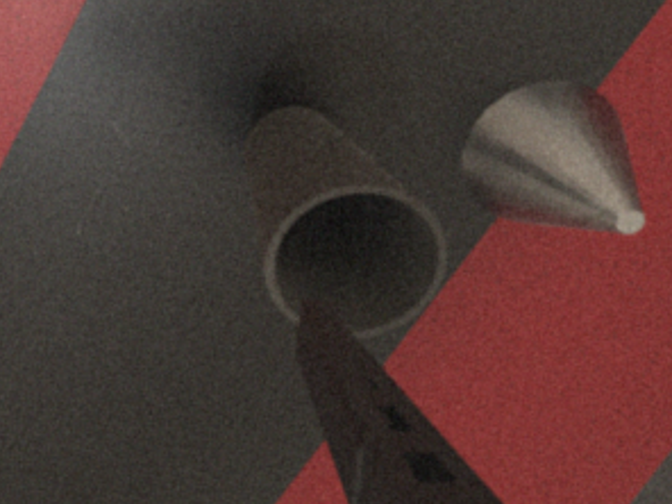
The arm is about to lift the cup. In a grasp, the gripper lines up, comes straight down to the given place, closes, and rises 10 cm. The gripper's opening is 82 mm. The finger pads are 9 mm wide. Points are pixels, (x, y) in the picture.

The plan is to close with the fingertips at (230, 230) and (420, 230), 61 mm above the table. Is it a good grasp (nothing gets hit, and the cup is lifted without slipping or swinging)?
Yes.
